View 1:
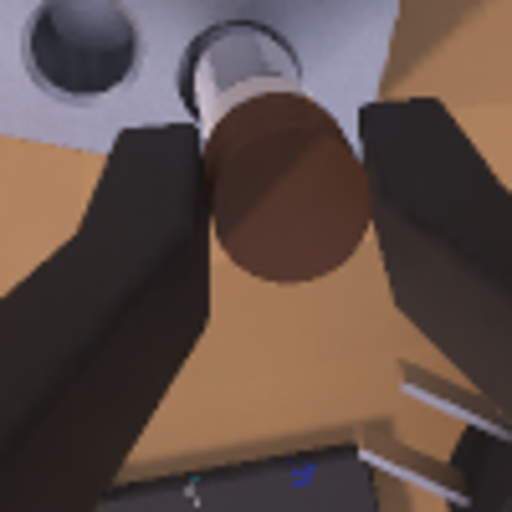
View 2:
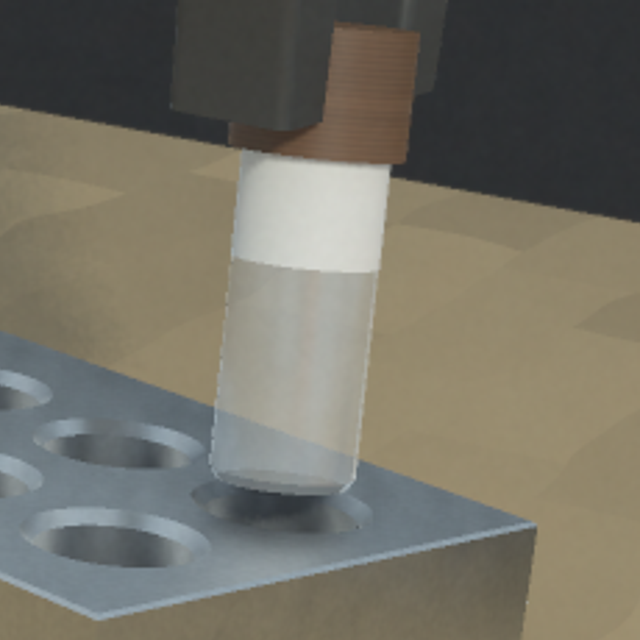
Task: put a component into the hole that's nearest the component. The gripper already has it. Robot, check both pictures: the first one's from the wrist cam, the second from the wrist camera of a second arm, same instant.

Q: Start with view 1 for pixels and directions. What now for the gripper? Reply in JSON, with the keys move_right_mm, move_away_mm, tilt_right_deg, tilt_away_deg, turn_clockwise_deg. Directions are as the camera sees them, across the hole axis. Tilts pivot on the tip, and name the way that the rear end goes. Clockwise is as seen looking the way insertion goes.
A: {"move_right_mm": -0.7, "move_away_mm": 0.7, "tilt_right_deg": -5, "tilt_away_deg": 4, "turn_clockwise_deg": 0}
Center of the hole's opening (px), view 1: (239, 79)
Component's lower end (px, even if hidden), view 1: (244, 79)
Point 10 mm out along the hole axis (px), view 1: (240, 108)
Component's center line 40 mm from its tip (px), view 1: (290, 202)
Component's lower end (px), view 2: (281, 482)
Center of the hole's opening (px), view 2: (282, 504)
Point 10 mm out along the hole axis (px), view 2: (295, 398)
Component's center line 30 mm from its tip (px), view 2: (317, 150)
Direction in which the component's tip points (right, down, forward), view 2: [-0.10, 0.98, 0.18]
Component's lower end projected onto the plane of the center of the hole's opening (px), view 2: (278, 501)
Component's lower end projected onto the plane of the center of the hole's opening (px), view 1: (243, 74)
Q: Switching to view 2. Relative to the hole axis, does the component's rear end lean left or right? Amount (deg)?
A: Left, 1°
